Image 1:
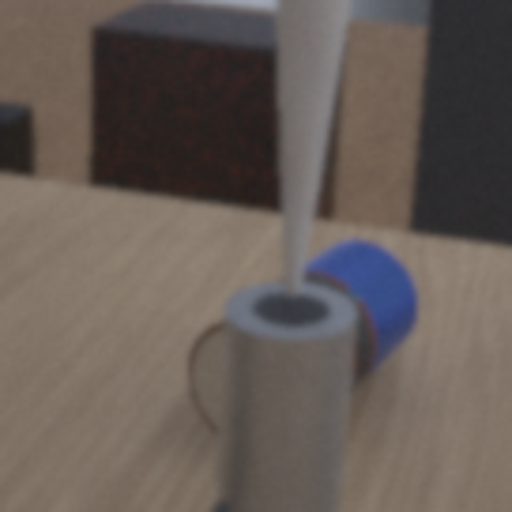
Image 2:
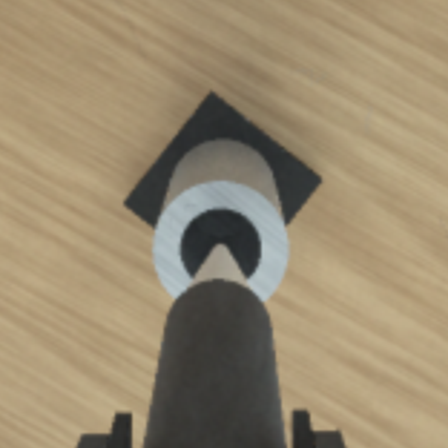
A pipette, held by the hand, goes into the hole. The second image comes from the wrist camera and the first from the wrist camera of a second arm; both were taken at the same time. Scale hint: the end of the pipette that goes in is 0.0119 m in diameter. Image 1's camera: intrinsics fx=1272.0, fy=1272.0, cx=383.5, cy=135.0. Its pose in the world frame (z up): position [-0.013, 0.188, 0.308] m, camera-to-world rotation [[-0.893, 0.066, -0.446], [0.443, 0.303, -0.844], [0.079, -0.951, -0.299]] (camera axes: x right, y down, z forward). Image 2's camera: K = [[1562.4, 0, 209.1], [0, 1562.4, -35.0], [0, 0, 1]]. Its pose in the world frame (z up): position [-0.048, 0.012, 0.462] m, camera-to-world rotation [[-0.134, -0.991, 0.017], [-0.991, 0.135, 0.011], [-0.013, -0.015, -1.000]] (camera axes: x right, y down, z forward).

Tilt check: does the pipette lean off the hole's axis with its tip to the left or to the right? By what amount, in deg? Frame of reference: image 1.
0 degrees
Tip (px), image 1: (292, 292)
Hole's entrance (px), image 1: (291, 309)
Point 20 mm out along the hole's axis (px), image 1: (298, 191)
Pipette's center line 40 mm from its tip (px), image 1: (309, 47)
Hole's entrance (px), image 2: (220, 249)
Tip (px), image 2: (220, 252)
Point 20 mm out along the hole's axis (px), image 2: (219, 272)
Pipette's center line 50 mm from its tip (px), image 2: (218, 325)
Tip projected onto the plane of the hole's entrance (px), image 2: (220, 249)
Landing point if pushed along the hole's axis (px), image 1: (291, 309)
